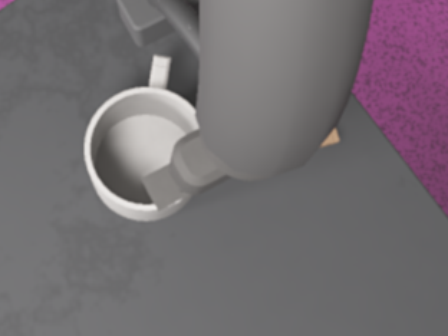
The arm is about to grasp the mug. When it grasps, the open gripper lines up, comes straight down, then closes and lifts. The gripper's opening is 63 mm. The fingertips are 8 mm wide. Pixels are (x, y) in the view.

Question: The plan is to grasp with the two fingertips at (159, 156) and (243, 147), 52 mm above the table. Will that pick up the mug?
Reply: Yes.
